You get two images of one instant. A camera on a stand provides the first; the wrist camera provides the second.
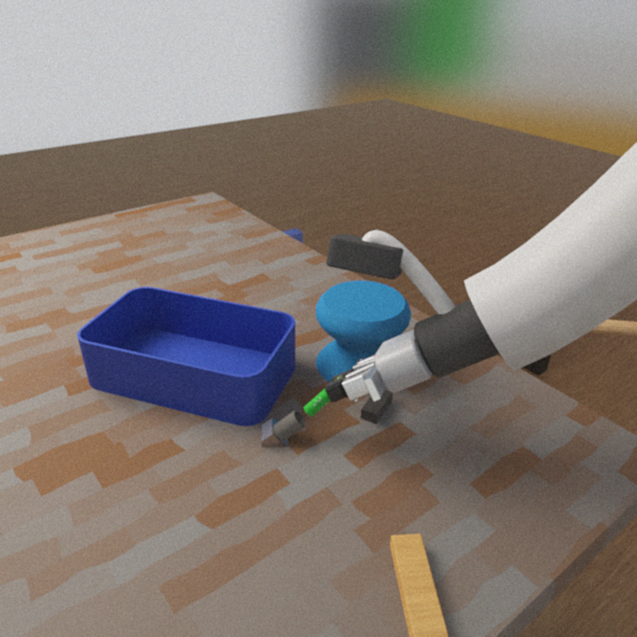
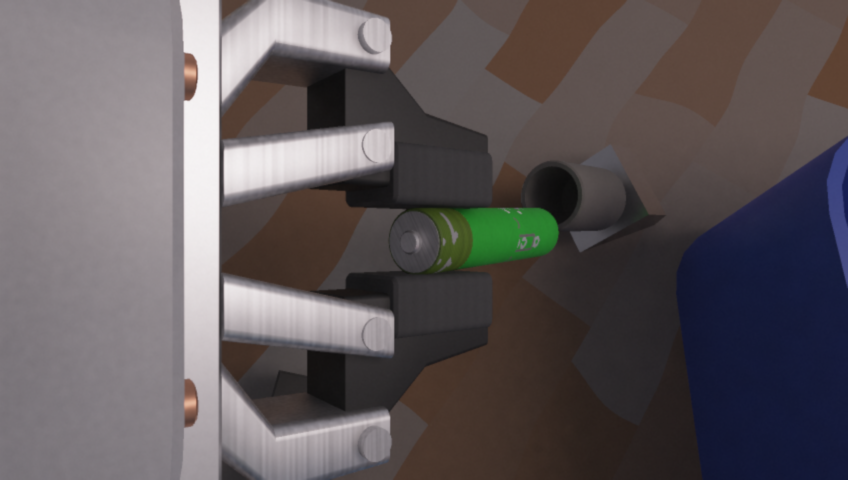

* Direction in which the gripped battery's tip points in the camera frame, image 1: [-0.70, 0.65, 0.28]
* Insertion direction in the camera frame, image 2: [0.66, -0.02, 0.75]
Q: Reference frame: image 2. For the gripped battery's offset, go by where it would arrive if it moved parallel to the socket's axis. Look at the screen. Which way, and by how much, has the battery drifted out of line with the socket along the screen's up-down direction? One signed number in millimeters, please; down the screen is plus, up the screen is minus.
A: +8 mm
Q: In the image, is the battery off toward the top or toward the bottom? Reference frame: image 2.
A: Bottom
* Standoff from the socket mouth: 6 mm
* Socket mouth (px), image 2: (550, 196)
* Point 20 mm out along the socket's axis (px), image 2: (500, 192)
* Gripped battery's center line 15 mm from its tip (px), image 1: (320, 400)
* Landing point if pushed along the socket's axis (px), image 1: (302, 415)
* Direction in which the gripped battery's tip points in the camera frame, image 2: [0.58, -0.05, 0.81]
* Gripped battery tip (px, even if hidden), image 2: (536, 232)
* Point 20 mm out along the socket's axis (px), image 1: (318, 405)
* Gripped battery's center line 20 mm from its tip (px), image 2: (490, 235)
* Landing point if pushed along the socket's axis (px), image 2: (549, 232)
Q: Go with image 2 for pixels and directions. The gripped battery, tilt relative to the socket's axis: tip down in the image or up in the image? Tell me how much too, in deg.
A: Up, 1 deg
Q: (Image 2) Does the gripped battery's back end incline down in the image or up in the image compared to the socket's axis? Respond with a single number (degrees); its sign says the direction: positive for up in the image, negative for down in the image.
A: -1
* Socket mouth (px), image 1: (300, 418)
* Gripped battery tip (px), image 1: (308, 411)
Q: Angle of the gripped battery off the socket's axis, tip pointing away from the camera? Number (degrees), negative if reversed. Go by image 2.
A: +6
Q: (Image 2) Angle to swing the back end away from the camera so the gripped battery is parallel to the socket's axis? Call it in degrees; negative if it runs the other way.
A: +6
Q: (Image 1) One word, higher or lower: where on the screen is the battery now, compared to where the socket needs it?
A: higher
